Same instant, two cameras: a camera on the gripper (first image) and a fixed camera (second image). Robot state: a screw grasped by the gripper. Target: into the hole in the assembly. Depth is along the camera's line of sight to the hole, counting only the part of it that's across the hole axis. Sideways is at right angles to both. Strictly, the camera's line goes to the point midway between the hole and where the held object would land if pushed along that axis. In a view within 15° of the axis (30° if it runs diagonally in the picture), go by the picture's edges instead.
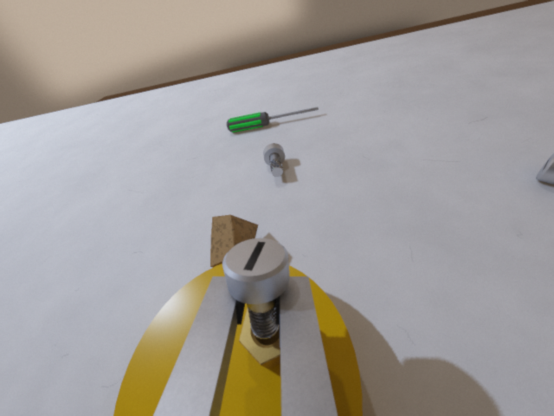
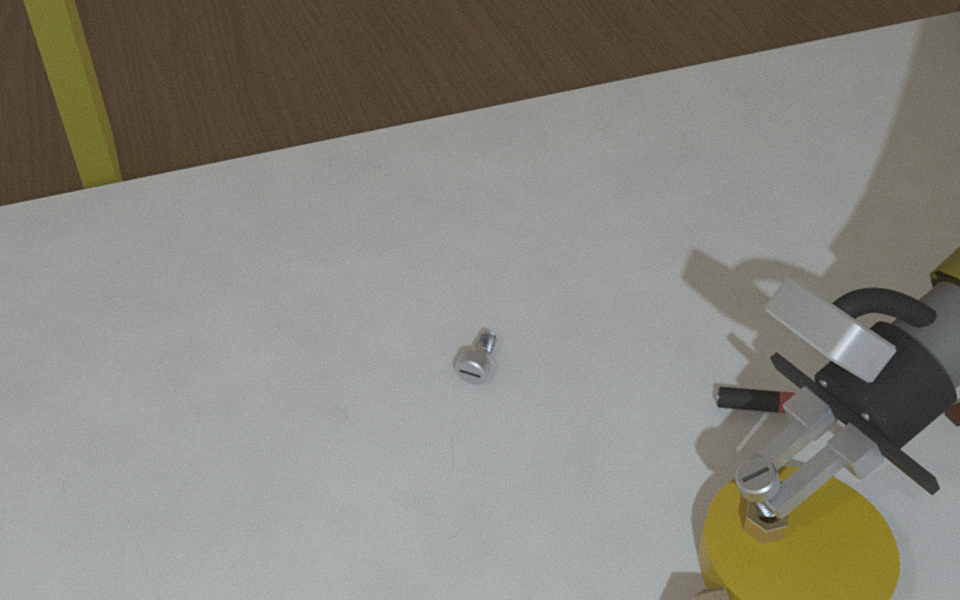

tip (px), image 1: [265, 325]
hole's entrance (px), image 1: [267, 327]
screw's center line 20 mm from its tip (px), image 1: [260, 290]
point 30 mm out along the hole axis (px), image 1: [245, 303]
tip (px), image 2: [769, 508]
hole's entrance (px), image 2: [767, 512]
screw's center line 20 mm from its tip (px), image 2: [762, 490]
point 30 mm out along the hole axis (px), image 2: [777, 480]
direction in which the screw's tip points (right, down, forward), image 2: [0.38, 0.63, 0.68]
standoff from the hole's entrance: 4 mm
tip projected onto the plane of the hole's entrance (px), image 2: [768, 512]
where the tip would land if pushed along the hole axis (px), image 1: [267, 328]

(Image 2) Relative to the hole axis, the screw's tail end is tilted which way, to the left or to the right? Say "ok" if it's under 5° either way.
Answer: left

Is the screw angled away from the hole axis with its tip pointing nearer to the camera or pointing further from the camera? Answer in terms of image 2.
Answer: further

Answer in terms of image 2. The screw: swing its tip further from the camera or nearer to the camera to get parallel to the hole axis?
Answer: nearer

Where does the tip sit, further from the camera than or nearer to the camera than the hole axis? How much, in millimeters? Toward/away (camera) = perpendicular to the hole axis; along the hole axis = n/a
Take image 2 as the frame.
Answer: 0 mm

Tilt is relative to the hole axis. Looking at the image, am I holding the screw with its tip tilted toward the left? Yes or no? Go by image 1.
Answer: Yes

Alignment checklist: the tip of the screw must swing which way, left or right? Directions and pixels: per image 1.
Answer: right
